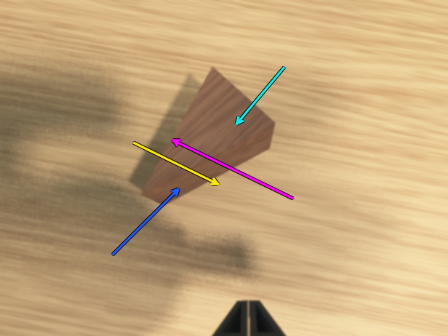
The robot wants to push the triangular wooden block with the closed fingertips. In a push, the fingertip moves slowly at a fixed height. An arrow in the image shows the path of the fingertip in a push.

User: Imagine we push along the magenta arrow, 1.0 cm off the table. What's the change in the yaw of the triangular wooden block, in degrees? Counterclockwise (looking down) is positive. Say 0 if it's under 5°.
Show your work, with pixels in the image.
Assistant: The push goes from (292, 198) to (173, 140).
In the image, it goes mostly left.
The center of mass is at (214, 140). Projected to the push's height, it's at (216, 146).
The push's line passes below the center of mass.
Pushing left, below the center of mass, turns it clockwise.
Answer: -42
